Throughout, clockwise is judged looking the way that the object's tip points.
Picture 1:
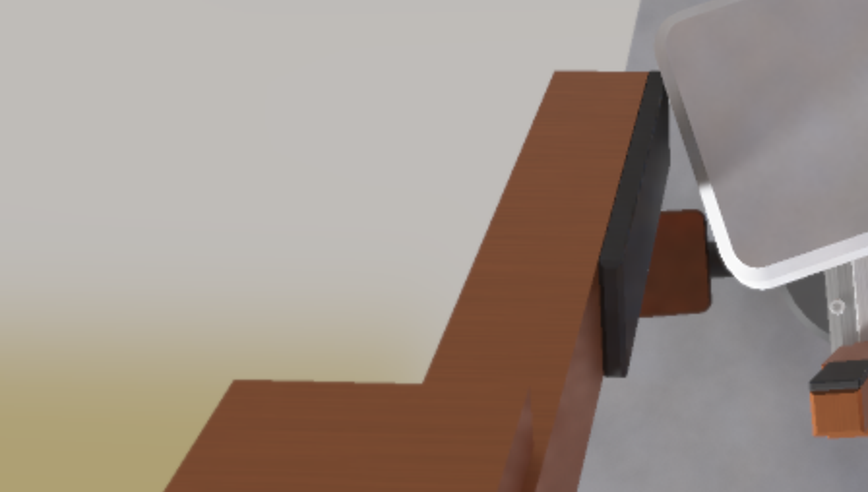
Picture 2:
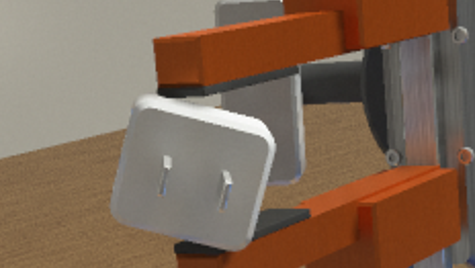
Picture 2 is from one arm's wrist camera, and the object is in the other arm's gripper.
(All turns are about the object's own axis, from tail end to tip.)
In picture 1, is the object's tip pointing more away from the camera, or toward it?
away

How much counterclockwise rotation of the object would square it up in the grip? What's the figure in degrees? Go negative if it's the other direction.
-20
